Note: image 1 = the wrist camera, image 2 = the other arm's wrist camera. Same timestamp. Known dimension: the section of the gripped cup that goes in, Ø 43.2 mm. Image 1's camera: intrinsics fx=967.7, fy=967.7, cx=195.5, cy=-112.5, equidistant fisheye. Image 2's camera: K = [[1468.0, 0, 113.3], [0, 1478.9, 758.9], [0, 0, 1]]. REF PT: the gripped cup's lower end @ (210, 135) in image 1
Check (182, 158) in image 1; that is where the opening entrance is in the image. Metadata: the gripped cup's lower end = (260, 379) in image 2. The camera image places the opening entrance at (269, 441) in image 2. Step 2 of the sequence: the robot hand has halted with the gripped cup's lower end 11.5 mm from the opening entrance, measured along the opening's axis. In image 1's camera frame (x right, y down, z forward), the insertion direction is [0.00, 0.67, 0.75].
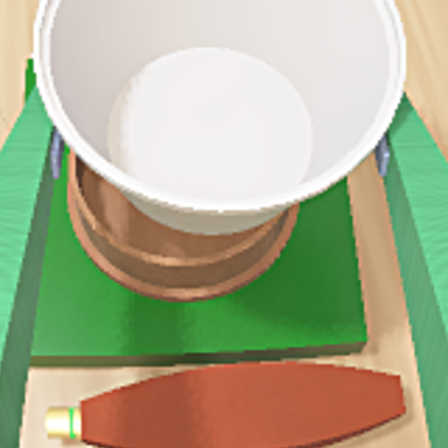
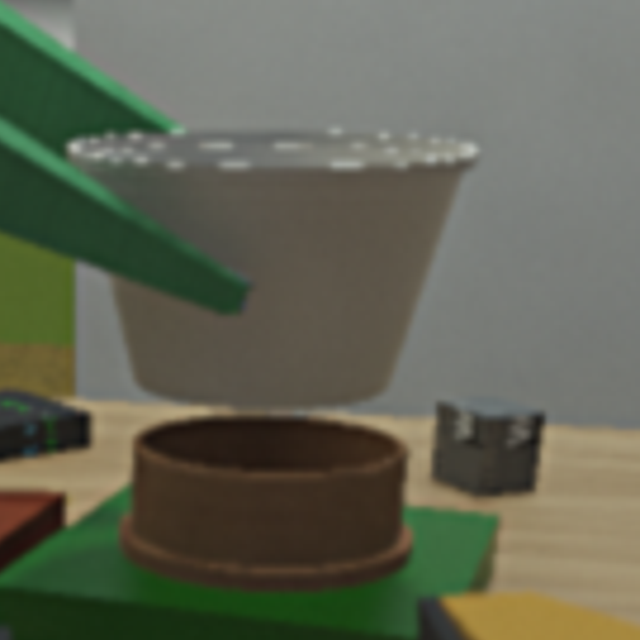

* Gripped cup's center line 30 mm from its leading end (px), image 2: (269, 189)
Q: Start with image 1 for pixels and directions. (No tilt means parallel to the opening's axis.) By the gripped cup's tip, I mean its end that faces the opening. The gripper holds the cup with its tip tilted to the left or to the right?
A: The tip is tilted to the left.
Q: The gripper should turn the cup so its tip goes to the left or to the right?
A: So the tip goes to the right.
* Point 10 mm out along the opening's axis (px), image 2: (272, 383)
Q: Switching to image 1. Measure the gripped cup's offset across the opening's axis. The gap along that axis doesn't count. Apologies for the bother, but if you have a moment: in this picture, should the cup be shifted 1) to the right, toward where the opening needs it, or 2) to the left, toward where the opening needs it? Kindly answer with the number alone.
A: 2
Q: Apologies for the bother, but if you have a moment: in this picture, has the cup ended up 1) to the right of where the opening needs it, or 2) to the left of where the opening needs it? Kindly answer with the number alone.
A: 1
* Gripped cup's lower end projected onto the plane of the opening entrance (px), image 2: (257, 448)
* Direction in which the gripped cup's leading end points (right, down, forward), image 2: [0.00, 0.89, 0.46]
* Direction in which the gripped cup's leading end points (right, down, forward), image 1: [-0.04, 0.67, 0.74]
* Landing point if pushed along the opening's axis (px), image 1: (209, 160)
